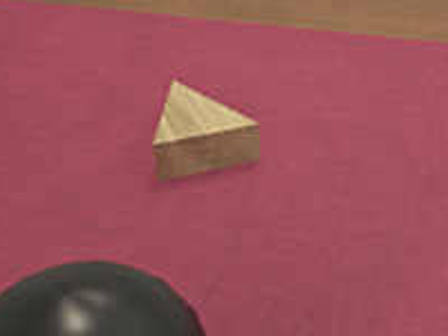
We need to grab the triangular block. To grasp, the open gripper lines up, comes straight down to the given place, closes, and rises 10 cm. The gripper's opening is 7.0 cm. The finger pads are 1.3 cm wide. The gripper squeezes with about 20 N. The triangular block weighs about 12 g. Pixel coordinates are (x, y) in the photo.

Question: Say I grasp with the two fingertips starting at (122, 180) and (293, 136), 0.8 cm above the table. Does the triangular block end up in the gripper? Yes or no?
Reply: Yes
